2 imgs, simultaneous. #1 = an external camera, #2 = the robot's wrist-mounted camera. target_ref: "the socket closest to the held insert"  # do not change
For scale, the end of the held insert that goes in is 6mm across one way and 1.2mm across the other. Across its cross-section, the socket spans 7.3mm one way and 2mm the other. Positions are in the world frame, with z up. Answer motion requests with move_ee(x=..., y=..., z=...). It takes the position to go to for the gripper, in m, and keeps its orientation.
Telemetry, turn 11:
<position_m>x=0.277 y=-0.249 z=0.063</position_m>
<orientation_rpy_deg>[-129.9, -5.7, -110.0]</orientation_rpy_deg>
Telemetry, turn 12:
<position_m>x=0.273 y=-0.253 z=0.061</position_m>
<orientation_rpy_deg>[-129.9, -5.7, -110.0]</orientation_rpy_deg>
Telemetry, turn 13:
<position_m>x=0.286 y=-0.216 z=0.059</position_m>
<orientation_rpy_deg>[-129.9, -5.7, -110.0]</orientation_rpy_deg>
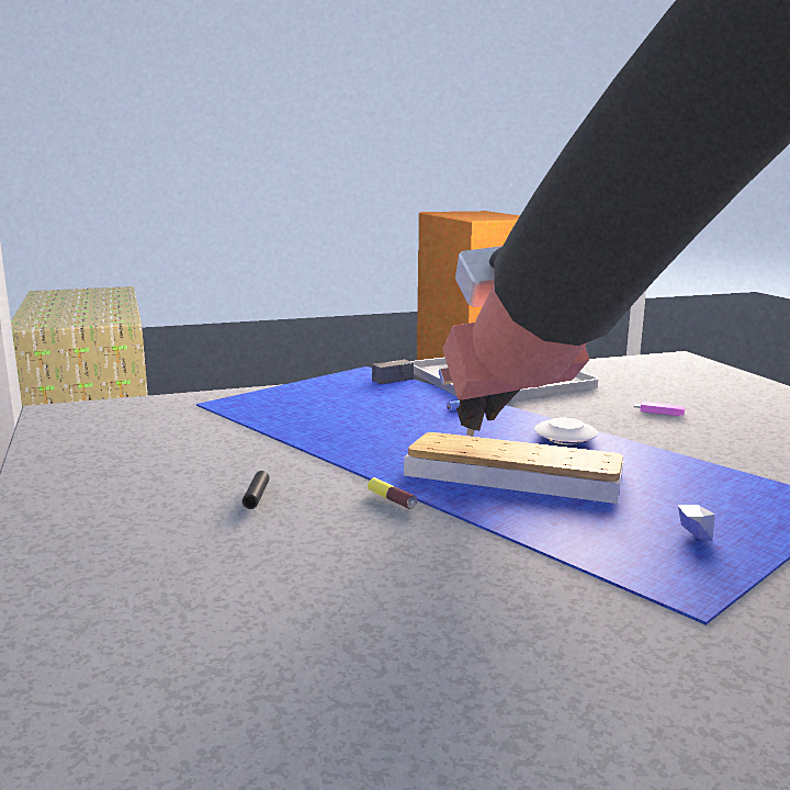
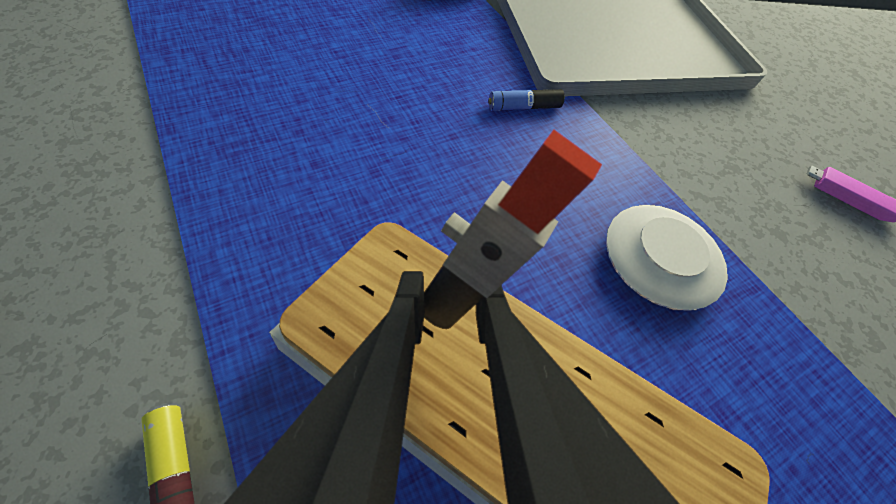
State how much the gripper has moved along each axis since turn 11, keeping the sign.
x=0.009 y=0.033 z=-0.004
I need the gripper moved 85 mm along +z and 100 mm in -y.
move_ee(x=0.286, y=-0.316, z=0.144)
